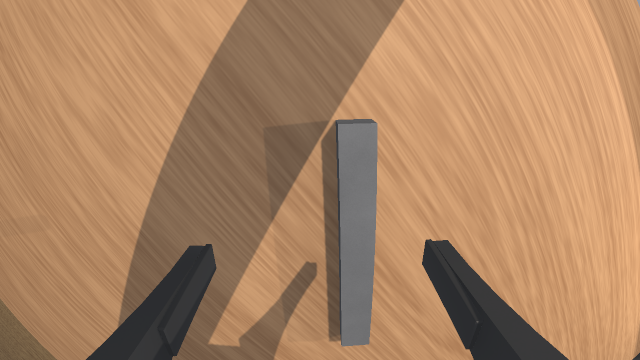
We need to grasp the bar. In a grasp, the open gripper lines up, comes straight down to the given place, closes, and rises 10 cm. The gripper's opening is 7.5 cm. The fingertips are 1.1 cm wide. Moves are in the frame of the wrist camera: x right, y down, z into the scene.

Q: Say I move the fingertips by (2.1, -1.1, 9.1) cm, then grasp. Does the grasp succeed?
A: Yes

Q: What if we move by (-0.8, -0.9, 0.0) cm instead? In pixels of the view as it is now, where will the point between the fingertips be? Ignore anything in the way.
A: (295, 230)

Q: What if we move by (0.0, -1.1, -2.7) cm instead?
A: (318, 239)

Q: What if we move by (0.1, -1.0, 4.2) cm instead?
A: (322, 214)

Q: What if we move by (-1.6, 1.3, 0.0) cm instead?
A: (273, 289)

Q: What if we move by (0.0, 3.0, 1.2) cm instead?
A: (319, 320)

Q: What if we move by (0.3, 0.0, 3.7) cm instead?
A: (326, 237)

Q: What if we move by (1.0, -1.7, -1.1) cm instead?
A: (352, 210)

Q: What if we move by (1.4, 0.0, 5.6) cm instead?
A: (346, 230)
